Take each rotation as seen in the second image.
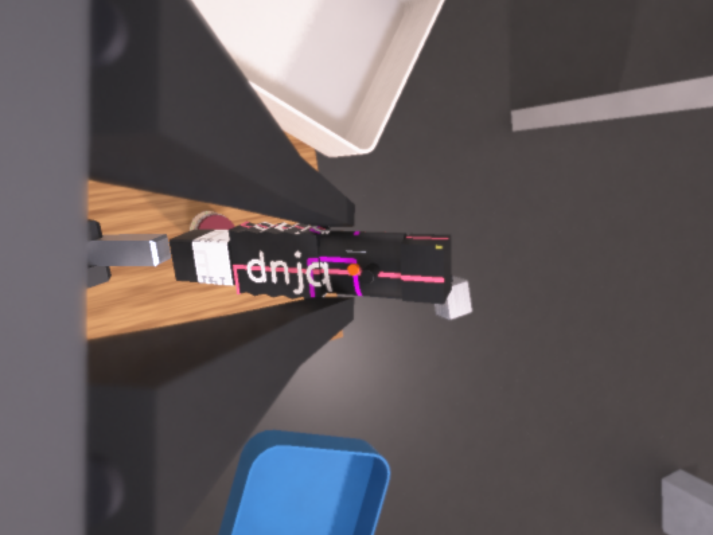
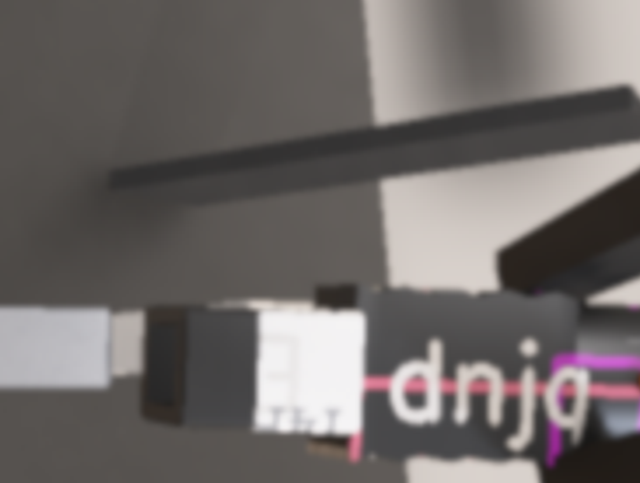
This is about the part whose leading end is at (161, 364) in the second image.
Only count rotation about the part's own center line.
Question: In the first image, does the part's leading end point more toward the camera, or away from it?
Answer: away
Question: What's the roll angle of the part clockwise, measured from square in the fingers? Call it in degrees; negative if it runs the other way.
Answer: 18
